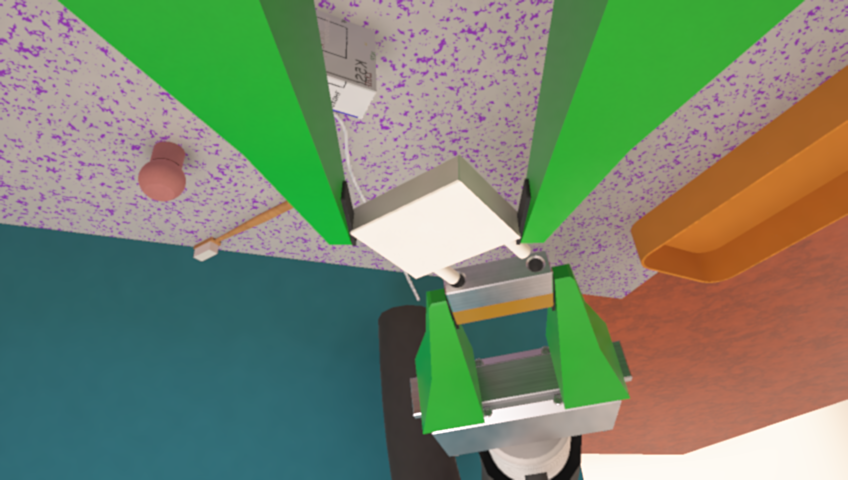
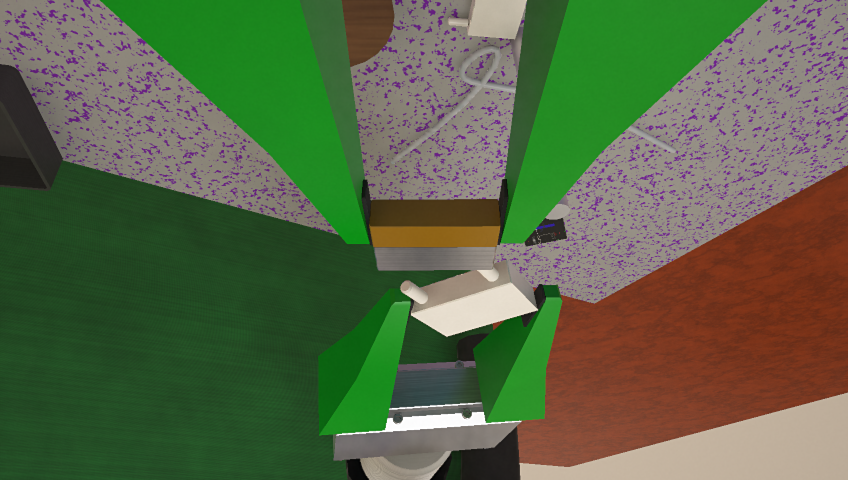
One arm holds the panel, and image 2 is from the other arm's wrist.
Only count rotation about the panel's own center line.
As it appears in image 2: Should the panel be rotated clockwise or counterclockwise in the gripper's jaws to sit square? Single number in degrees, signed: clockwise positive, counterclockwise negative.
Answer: +1

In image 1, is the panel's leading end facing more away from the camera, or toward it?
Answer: away

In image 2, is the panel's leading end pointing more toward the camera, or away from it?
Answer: toward
